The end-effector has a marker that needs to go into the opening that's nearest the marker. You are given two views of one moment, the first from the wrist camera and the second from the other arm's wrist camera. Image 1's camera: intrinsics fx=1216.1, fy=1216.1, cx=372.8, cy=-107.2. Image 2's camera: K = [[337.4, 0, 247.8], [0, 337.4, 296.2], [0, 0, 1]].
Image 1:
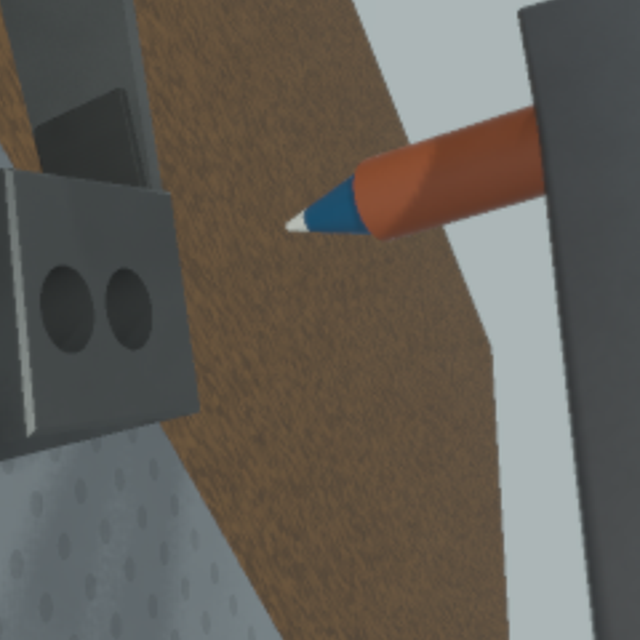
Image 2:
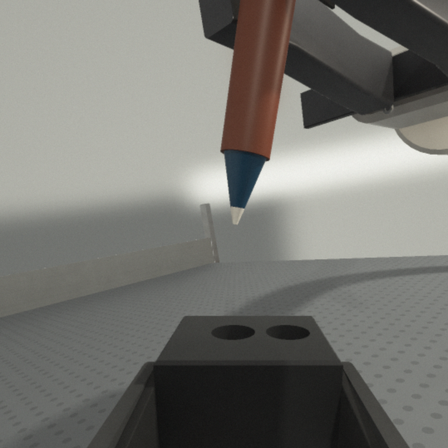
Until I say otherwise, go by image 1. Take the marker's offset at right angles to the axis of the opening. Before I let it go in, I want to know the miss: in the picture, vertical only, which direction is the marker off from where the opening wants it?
Up
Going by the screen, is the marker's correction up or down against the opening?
The correction is down on the screen.
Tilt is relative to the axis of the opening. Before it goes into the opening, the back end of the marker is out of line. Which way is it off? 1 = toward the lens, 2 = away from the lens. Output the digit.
1
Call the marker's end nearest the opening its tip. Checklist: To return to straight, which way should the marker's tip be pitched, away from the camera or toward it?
The tip should be pitched 9.1° toward the camera.
